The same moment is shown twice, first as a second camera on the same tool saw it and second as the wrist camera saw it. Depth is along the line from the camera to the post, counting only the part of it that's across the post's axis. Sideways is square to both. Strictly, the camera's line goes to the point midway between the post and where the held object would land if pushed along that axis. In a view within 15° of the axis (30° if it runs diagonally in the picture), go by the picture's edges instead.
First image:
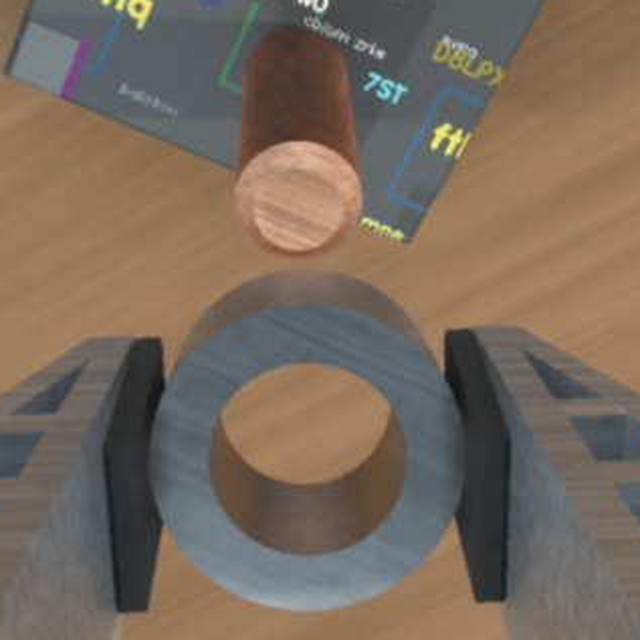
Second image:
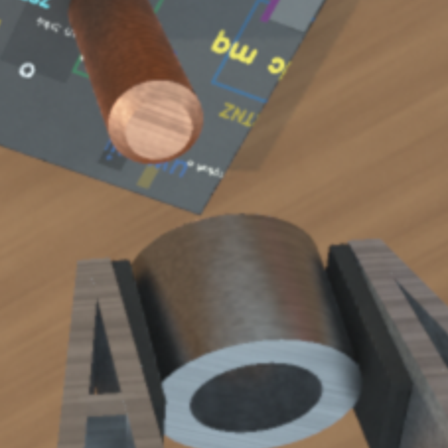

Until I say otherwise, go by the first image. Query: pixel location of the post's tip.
(298, 209)
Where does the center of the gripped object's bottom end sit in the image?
(304, 402)
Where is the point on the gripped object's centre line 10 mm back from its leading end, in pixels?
(306, 438)
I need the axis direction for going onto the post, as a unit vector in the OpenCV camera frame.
[-0.01, -0.49, 0.87]
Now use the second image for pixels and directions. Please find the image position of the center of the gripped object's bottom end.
(221, 272)
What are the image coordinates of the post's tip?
(158, 130)
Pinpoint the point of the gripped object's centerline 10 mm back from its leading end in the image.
(242, 351)
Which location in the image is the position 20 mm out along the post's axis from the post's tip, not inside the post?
(193, 212)
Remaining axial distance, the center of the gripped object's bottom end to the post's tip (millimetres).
33 mm
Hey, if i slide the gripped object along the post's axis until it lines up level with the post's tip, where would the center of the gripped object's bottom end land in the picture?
(158, 123)
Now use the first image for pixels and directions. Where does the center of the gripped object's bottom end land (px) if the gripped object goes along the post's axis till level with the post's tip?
(299, 219)
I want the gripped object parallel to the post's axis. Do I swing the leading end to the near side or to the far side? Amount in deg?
19° to the near side
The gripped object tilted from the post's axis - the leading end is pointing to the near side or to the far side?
Far side
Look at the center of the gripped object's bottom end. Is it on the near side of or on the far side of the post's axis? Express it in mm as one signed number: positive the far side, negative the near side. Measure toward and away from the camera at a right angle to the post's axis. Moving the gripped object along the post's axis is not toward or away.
1
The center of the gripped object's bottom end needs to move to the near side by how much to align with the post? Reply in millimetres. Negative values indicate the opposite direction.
1
